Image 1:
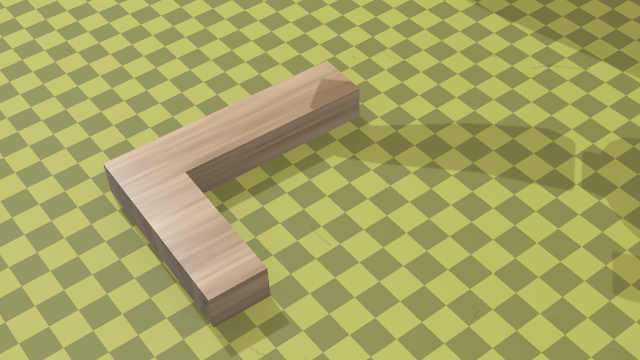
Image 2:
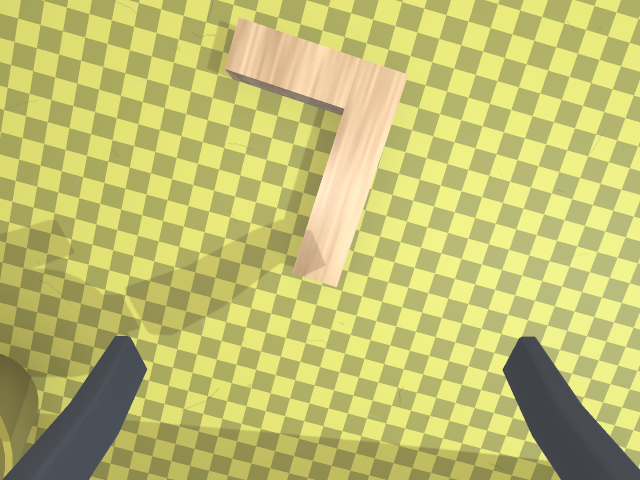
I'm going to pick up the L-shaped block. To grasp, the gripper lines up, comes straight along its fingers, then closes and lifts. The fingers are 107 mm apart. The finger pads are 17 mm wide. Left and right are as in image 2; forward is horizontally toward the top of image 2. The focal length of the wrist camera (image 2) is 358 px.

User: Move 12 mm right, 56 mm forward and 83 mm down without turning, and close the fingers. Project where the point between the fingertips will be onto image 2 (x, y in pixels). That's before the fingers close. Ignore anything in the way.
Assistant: (348, 172)

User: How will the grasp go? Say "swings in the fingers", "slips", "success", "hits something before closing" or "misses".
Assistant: success

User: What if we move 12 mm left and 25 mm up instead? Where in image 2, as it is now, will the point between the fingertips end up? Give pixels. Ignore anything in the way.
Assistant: (269, 404)

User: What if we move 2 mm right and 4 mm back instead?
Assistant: (330, 366)
